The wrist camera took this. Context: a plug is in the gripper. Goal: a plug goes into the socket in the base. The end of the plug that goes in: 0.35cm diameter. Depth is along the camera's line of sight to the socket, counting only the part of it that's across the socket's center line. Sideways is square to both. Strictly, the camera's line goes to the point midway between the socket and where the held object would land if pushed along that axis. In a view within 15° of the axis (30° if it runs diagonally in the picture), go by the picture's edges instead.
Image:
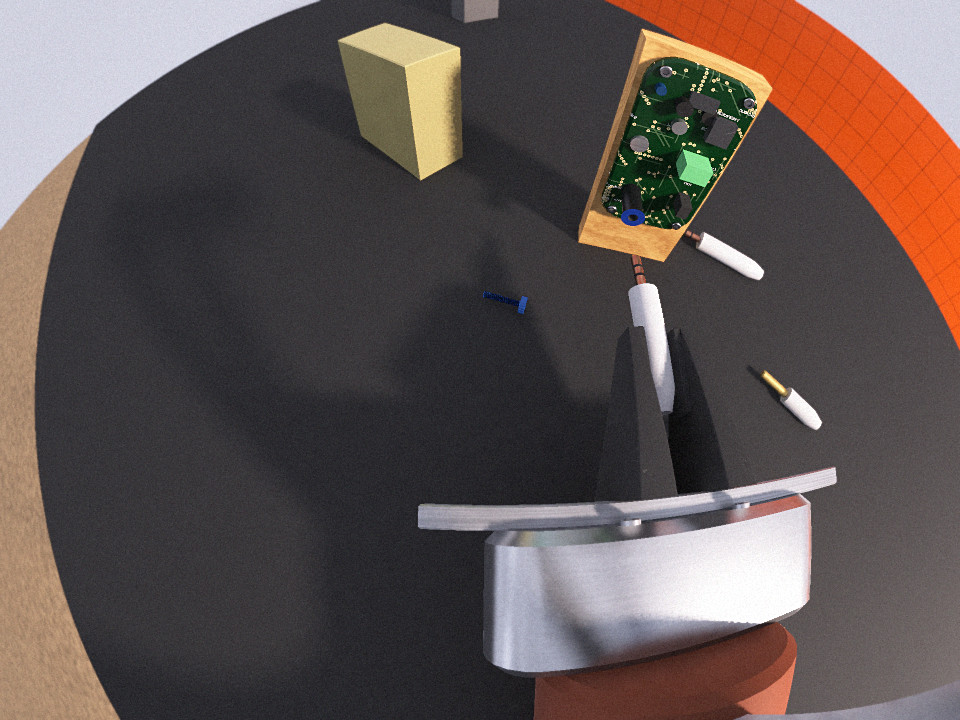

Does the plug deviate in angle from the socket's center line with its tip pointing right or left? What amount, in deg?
Left, 9°

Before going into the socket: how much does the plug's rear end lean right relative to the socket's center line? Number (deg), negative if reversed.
9

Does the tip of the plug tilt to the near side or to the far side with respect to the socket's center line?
Near side

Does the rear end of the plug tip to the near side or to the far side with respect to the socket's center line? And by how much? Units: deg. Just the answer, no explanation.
Far side, 4°

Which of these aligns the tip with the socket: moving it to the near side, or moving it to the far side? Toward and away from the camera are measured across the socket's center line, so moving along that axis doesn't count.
Near side
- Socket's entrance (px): (633, 217)
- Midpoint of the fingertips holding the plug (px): (653, 332)
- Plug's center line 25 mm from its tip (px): (648, 321)
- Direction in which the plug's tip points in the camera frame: [0.01, -0.94, 0.35]
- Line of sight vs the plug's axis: 56°
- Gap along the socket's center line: 18 mm
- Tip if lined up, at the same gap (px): (635, 254)
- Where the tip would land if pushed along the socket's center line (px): (632, 219)
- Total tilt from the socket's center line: 9°
